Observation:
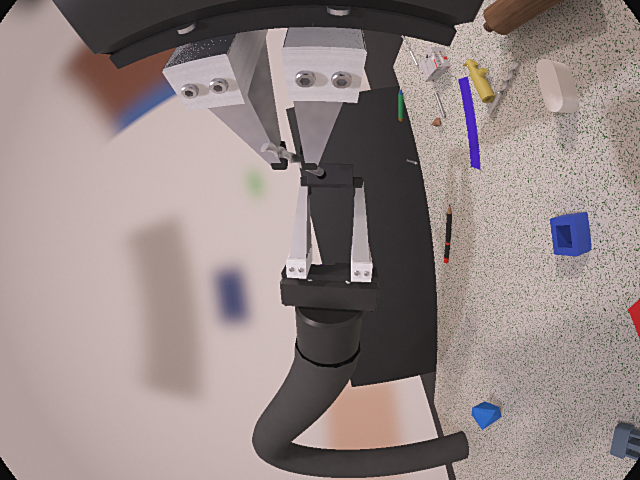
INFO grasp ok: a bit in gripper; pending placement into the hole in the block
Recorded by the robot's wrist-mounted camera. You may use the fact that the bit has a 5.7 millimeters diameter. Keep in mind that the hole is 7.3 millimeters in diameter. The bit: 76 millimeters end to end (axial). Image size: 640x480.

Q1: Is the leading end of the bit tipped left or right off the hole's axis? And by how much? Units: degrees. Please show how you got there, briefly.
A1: Leading end at [320, 172]
50 mm back along its center line: [290, 157]
If it were straight, that would be at [308, 158]
The difference has a component of 17.6 px left
At about 2.01 px/mm, that's 17.6 / 2.01 = 8.8 mm
Its tail end leans asin(8.8 / 50) = 10° that way, so its leading end points right
=> right, 10°

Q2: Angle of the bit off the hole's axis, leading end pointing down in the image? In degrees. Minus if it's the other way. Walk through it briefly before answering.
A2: Leading end at [320, 172]
50 mm back along its center line: [290, 157]
If it were straight, that would be at [308, 158]
The difference has a component of 1.3 px up in the image
At about 1.97 px/mm, that's 1.3 / 1.97 = 0.7 mm
Its tail end leans asin(0.7 / 50) = 1° that way, so its leading end points down in the image
=> 1
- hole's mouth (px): [321, 174]
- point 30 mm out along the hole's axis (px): [316, 168]
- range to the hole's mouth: 17.9 cm
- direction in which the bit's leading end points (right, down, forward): [0.29, -0.12, 0.95]
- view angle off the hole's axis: 10°

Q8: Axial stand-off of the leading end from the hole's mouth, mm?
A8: Unclear when looking along the axis: roughly 0 to 17 mm. A side view would help.
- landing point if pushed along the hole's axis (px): [321, 174]
